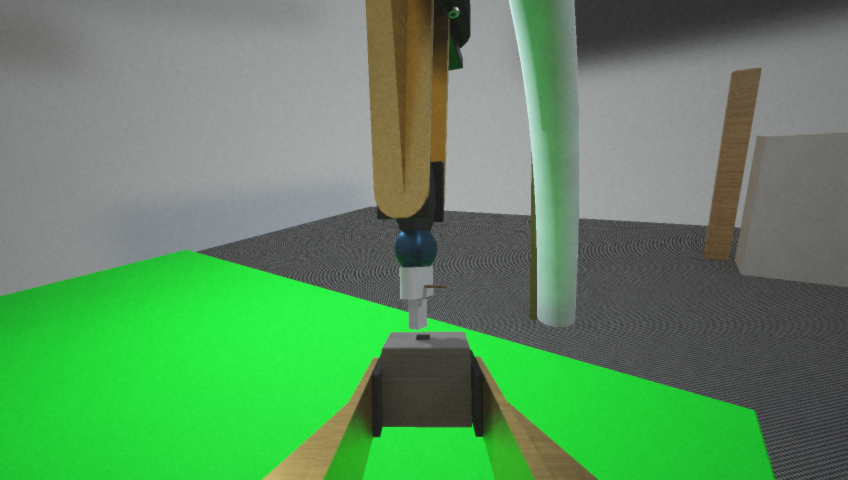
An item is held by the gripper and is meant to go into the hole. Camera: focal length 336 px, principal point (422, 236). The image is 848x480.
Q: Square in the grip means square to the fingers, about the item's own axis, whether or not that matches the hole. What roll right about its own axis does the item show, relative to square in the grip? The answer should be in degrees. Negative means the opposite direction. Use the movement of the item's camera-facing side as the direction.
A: -13
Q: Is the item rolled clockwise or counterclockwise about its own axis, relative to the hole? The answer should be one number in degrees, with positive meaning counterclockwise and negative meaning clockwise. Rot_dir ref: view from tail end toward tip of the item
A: -27
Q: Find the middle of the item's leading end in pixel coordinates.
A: (418, 327)
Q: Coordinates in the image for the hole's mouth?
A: (423, 337)
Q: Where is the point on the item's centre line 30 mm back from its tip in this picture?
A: (416, 243)
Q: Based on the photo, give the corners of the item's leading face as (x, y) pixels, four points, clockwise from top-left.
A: (408, 329), (418, 325), (427, 326), (418, 330)
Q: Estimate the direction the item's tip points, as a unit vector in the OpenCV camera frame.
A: [0.02, 1.00, -0.06]
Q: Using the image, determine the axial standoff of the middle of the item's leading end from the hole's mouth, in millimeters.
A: 3.3 mm
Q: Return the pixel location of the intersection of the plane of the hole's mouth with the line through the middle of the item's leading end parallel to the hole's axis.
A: (418, 337)
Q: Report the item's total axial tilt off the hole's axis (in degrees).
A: 2°
